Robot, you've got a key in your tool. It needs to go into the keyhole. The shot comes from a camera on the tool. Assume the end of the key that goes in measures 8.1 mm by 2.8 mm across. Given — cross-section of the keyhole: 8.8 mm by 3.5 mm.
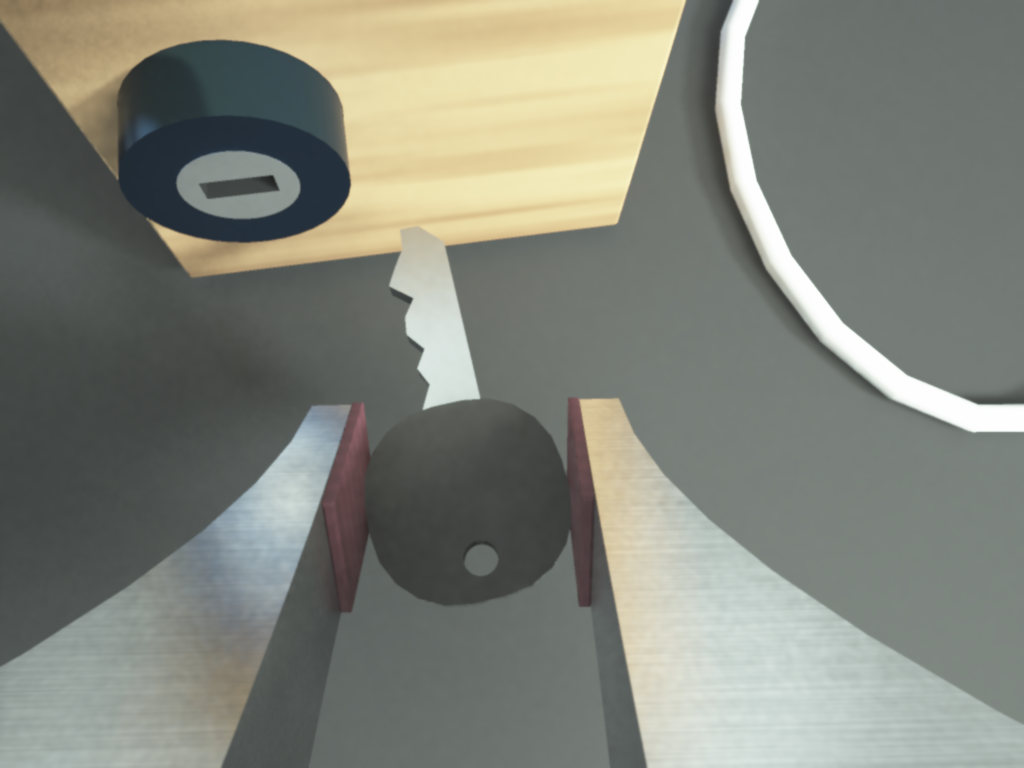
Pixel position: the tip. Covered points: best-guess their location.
[410, 232]

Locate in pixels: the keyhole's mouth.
[239, 187]

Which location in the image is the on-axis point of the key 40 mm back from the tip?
[474, 527]

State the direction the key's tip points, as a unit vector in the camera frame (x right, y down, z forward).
[-0.23, -0.92, 0.31]

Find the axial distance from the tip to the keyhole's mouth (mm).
3.3 mm

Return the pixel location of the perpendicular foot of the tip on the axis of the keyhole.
[241, 210]

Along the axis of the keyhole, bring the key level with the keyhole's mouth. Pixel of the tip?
[407, 211]

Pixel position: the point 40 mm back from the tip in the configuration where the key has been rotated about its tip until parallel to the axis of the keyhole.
[451, 532]

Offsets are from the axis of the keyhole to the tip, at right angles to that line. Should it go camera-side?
Yes.

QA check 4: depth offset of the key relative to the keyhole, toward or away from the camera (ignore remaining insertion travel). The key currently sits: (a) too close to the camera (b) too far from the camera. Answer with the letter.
b

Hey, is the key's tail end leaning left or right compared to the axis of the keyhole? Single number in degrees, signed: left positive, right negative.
-4

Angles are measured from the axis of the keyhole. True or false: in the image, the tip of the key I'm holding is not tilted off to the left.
False
